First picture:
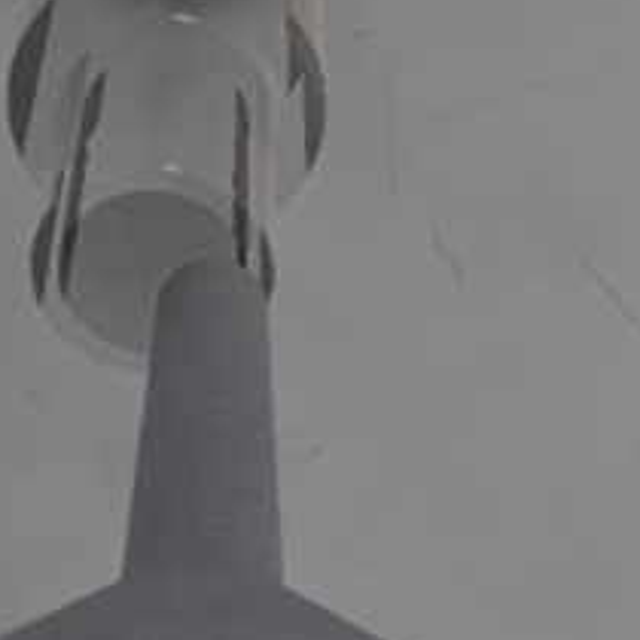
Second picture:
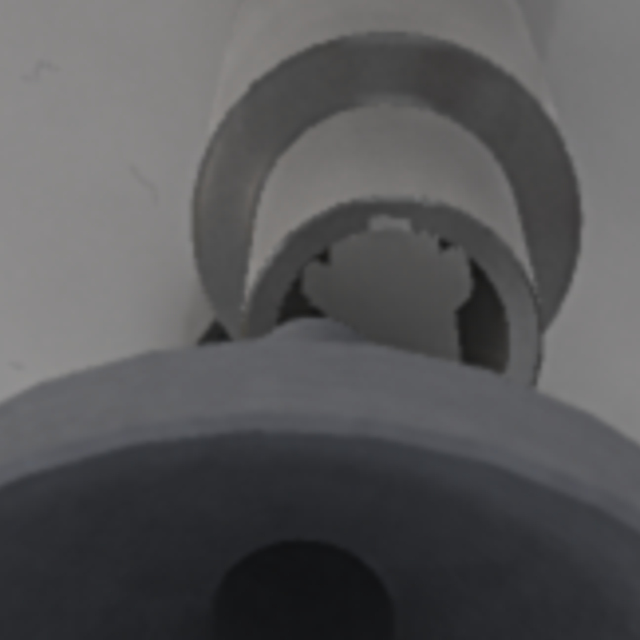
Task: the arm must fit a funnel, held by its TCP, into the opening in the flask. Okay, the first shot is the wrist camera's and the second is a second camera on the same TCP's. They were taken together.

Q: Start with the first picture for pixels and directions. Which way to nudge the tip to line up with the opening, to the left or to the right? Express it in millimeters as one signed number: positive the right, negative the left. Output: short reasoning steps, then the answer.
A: Tip at [212, 306], opening at [152, 274]
Gap along the axis ≈ 7.3 mm
Pushed straight in, it lands at [213, 267]
Its miss has a component of 61.1 px to the right
Scale that way ≈ 10.13 px/mm
Offset = 61.1 / 10.13 = 6.0 mm
So: -6.0
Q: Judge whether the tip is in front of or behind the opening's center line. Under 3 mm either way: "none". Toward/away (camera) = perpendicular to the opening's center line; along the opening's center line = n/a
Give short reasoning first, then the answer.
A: The first picture: tip at [212, 306], opening at [152, 274]
The second picture: tip at [314, 382], opening at [392, 343]
Let g be the gap along the axis, d the offset away from the first picture's camera, and s the offset to the right in the first picture
s ≈ 6.0 mm
In the first picture it looks 2.5 mm out along the axis: 0.51 g + 0.86 d - 0.02 s = 2.5
In the second picture it looks 2.7 mm out along the axis: 0.3 g - 0.95 d - 0.12 s = 2.7
Solving: g = 7.3 mm, d = -1.3 mm
So: none
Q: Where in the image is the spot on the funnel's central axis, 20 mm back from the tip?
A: [208, 423]
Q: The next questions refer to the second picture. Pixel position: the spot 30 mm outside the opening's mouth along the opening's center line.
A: [398, 473]
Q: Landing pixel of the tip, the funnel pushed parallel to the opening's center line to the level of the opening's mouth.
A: [315, 353]
